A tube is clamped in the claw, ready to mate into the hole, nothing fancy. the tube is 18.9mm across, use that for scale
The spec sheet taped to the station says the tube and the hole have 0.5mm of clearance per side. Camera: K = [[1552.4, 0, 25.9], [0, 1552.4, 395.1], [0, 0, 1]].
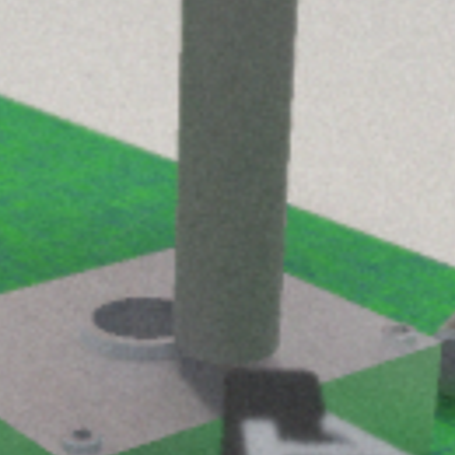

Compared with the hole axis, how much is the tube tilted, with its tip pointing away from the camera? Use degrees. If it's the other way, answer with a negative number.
0

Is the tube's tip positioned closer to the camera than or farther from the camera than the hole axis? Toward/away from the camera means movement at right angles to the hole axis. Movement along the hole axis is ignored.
closer

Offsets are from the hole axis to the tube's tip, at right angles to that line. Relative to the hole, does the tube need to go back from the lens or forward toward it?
Back from the lens, 13.1 mm.

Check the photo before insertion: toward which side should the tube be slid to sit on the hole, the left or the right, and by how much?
The left, 14.8 mm

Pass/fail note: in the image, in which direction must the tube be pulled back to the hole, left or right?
Left

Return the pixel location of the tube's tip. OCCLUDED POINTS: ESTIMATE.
(225, 342)

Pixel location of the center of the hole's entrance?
(144, 317)

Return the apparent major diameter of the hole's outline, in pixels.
106

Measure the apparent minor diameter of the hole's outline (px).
42

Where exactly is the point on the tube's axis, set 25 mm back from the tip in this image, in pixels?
(231, 208)

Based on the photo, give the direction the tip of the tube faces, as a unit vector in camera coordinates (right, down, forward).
[0.02, 0.90, 0.44]

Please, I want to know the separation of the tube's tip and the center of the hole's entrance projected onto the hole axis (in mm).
1.1

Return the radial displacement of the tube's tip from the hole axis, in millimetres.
19.8
